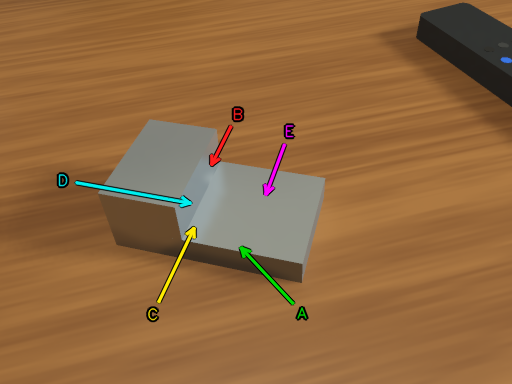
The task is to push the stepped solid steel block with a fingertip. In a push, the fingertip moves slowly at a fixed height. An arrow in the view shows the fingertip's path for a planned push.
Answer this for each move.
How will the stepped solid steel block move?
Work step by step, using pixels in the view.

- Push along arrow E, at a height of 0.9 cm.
Center of mass: [201, 198]
Path: [284, 144] to [266, 194]
Looking along the push, its line passes 3.0 cm left of the center of mass.
Pushing on the left turns it clockwise.
Answer: It slides, and turns clockwise by about 25° (seen from above).
